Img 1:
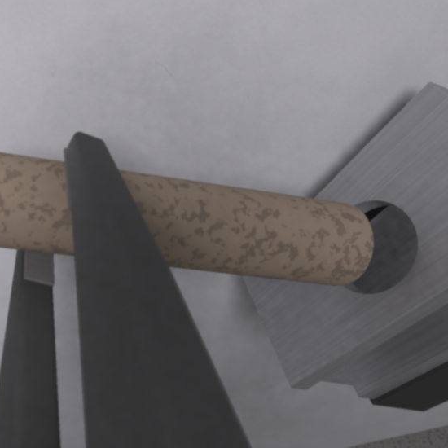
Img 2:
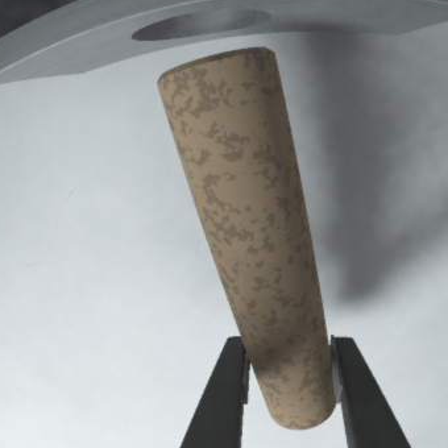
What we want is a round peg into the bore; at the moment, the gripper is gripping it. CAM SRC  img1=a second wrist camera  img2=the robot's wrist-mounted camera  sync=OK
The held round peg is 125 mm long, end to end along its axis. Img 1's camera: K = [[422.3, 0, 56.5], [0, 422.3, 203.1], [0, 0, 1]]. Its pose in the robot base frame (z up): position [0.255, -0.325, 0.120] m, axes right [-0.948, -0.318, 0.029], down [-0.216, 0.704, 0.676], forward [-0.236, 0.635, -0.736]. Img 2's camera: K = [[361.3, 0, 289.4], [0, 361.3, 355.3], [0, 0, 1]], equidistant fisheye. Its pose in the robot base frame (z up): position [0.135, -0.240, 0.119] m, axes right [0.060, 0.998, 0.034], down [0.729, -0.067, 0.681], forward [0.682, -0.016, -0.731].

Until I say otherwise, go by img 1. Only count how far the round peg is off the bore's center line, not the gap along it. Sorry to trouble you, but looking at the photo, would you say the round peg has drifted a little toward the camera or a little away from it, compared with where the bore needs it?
away
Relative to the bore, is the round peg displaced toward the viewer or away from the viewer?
Away from the viewer
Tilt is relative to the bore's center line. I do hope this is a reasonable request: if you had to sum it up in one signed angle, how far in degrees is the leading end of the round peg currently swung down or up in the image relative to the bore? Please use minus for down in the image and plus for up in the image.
+6°
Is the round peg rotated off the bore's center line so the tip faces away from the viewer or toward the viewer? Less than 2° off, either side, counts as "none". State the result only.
toward
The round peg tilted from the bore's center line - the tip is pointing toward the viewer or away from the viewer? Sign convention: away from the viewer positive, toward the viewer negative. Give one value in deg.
-5
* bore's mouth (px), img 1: (366, 246)
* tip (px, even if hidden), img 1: (340, 244)
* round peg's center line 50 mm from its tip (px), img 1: (204, 226)
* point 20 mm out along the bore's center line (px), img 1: (320, 235)
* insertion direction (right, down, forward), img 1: [0.95, 0.22, 0.24]
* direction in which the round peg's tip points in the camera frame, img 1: [0.98, 0.13, 0.15]
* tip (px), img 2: (213, 60)
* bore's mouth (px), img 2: (201, 25)
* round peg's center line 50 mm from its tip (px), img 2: (259, 236)
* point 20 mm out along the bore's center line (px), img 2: (210, 100)
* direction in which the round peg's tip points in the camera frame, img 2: [-0.18, -0.71, -0.68]
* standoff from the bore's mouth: 9.7 mm
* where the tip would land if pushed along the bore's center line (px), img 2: (209, 23)
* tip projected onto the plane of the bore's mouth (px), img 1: (362, 249)
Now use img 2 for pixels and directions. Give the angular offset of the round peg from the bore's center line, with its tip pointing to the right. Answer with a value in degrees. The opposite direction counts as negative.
-7
